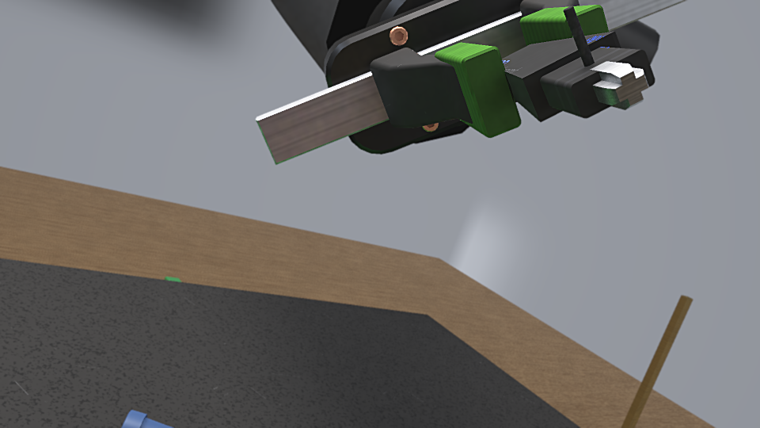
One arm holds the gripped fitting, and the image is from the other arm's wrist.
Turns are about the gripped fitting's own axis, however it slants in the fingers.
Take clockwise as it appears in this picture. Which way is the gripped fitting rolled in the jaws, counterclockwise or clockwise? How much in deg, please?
Counterclockwise, 5°
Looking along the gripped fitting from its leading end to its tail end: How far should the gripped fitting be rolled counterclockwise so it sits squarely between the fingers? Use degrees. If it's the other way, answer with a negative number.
-5
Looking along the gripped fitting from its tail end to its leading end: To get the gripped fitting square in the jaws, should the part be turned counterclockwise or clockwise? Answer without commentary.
Counterclockwise
